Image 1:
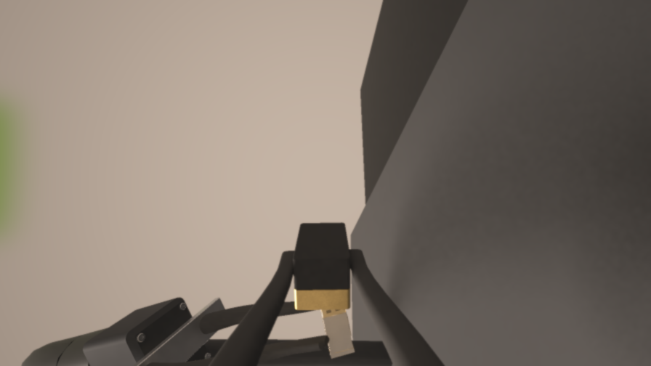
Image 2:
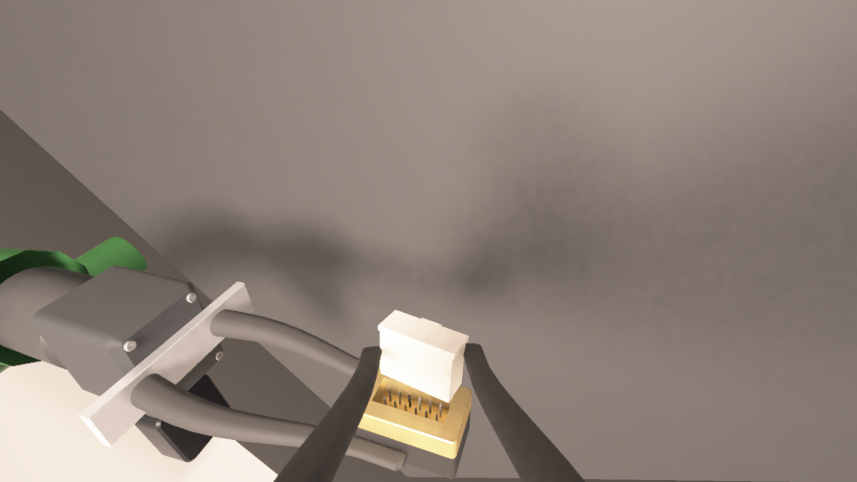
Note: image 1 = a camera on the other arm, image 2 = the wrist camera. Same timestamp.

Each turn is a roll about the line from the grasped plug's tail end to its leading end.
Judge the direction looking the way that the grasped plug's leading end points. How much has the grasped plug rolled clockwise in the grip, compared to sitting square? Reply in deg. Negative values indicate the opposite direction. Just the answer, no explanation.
30
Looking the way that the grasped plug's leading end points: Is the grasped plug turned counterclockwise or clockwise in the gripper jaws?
Clockwise
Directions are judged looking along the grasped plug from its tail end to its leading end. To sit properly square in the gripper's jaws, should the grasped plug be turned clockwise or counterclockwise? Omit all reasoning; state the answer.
Counterclockwise
